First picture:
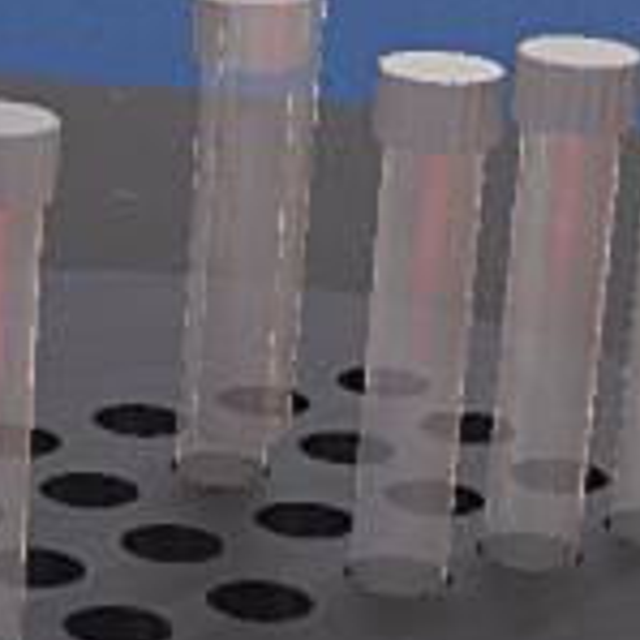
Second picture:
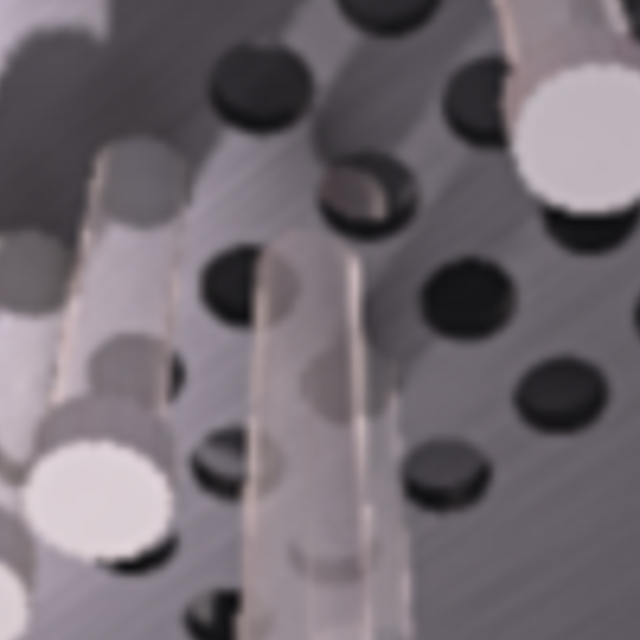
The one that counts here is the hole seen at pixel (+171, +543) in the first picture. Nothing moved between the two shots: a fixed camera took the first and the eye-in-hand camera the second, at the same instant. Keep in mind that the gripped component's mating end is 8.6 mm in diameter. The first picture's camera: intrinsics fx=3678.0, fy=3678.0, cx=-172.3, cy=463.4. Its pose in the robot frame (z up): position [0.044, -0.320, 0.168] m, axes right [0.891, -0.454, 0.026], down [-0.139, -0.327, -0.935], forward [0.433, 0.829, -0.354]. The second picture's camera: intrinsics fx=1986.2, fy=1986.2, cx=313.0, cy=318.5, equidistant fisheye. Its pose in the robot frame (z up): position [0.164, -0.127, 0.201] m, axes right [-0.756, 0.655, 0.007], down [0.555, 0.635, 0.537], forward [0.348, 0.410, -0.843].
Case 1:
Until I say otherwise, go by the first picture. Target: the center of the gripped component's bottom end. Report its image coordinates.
x=241, y=432
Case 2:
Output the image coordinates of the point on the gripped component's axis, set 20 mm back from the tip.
x=257, y=222
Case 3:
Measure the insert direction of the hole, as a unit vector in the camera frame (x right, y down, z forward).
[-0.03, 0.93, 0.35]
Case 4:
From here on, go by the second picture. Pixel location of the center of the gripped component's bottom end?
x=308, y=268
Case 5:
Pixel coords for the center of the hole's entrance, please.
x=368, y=197
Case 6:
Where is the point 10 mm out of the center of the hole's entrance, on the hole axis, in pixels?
x=372, y=253
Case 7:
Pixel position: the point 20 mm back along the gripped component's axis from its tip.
x=307, y=395
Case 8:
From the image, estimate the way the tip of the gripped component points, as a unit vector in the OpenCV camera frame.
[0.00, -0.52, 0.85]
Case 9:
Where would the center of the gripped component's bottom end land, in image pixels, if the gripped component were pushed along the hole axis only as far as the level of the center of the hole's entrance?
x=307, y=205
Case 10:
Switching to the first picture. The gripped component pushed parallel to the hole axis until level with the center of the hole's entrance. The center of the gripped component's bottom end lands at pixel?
x=233, y=547
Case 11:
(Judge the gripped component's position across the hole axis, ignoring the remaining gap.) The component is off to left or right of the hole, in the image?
Right
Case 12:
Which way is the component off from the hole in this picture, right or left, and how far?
Right, 6 mm
